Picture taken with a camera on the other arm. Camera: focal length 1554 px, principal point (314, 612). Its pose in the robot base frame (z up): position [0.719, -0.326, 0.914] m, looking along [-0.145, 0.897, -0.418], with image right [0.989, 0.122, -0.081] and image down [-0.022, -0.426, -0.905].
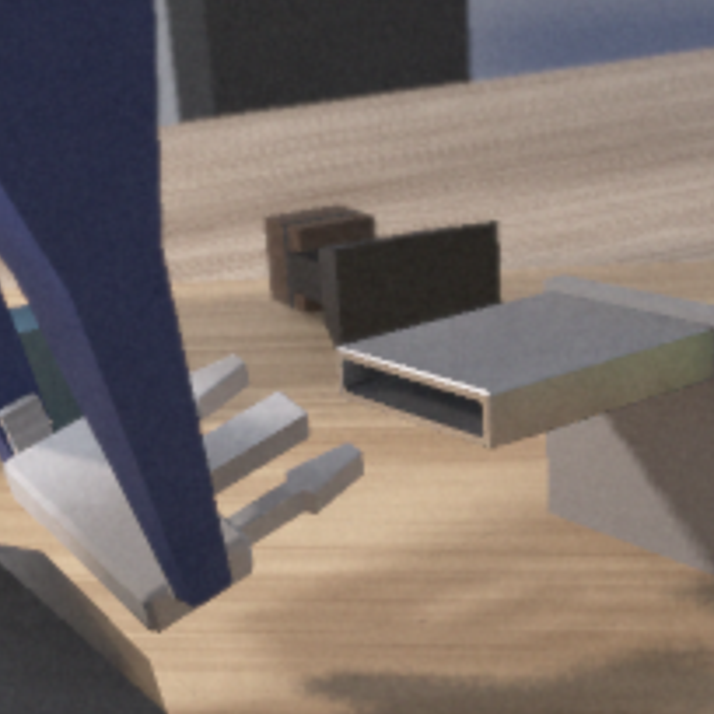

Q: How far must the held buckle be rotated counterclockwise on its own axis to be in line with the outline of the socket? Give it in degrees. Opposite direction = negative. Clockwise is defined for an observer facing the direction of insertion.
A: 19

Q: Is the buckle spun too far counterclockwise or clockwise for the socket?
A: Clockwise

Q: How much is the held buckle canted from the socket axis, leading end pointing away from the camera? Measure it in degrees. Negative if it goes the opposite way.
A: -6

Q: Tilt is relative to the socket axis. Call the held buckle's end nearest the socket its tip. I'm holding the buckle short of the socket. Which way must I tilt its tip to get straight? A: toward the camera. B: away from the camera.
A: B

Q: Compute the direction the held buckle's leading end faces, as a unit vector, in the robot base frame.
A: [0.73, 0.63, 0.26]

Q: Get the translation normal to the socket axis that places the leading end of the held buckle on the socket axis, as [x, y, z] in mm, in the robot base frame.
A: [1.2, -1.3, -1.9]

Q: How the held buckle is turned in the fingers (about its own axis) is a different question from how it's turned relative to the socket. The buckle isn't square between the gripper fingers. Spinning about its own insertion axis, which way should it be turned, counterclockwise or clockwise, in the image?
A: counterclockwise

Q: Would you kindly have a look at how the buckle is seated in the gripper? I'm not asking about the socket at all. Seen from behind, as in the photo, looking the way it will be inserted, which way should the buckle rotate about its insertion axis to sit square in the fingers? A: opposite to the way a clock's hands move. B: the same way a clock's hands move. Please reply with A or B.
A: A

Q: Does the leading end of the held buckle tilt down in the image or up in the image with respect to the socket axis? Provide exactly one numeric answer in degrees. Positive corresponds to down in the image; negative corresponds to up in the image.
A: -14

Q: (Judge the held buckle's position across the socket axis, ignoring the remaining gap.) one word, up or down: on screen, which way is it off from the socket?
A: up

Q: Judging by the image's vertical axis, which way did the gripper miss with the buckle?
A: Up

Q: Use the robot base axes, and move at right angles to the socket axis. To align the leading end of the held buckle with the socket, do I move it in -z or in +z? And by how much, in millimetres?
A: 1.9 mm -z

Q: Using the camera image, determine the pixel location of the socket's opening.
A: (409, 396)

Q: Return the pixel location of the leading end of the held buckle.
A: (296, 412)

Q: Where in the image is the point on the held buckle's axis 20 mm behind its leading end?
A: (191, 476)

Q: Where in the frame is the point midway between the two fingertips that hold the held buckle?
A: (125, 547)

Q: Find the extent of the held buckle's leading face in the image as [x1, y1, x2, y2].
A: [232, 352, 364, 476]

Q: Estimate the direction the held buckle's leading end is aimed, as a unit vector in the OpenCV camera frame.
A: [0.78, -0.52, 0.35]

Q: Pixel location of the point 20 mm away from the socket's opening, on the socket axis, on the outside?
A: (305, 426)

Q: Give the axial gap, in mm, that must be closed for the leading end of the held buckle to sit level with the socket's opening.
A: 20.3 mm

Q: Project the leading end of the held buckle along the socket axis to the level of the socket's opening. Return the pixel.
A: (401, 382)

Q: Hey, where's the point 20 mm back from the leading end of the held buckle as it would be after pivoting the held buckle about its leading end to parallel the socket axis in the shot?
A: (184, 444)

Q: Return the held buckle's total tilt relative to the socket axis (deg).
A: 15
